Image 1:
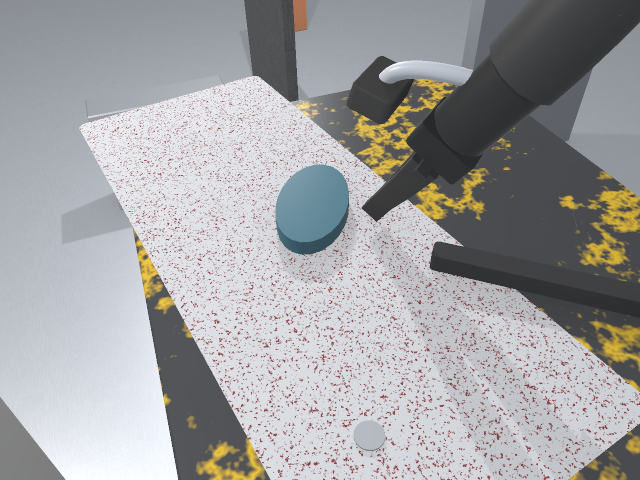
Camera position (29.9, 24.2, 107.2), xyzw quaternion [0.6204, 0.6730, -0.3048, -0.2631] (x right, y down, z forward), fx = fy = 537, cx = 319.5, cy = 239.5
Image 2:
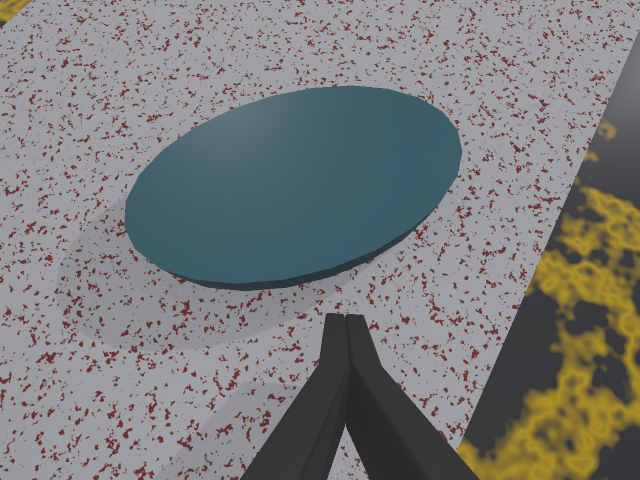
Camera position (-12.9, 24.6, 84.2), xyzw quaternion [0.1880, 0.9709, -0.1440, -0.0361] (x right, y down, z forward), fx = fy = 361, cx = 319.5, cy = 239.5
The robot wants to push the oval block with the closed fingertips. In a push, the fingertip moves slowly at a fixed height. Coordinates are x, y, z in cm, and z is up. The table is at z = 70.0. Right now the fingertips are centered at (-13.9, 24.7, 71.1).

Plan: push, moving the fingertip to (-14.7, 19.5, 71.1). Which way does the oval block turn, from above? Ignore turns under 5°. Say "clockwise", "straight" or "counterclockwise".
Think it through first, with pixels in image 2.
The push goes from (342, 342) to (308, 205).
In image 2, it goes mostly up.
The center of mass is at (300, 185).
The push's line passes through the center of mass.
Pushing up, through the center of mass, slides it with almost no turn.
Answer: straight
